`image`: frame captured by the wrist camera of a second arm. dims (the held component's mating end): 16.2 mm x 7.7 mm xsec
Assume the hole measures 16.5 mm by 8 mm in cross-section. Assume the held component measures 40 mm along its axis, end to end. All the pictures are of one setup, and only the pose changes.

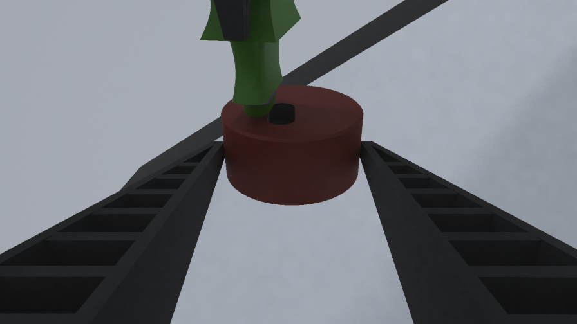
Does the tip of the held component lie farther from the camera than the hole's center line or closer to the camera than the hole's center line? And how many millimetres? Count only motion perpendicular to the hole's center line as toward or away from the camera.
0 mm
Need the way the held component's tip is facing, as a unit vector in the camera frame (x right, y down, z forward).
[0.01, 0.89, 0.46]

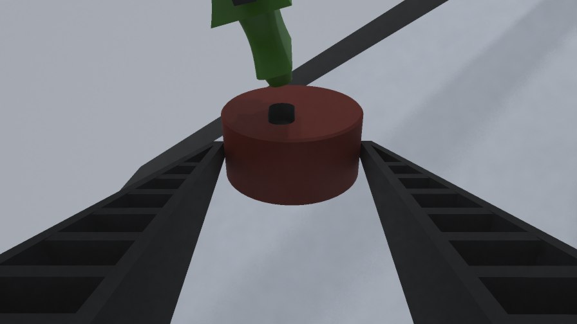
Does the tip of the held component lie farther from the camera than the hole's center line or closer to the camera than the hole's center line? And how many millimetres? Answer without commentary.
0 mm
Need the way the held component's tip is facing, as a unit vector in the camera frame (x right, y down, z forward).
[0.26, 0.77, 0.58]

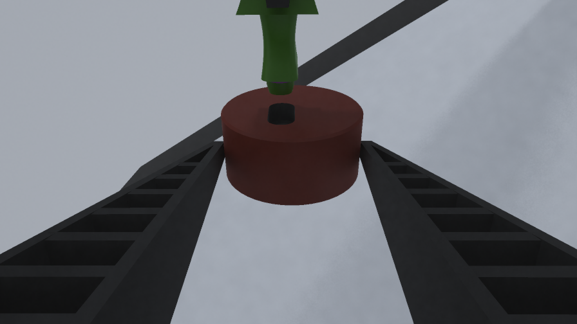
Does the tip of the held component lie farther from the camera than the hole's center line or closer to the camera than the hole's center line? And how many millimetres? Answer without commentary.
0 mm
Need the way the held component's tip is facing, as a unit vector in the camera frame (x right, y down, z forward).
[0.01, 0.87, 0.50]
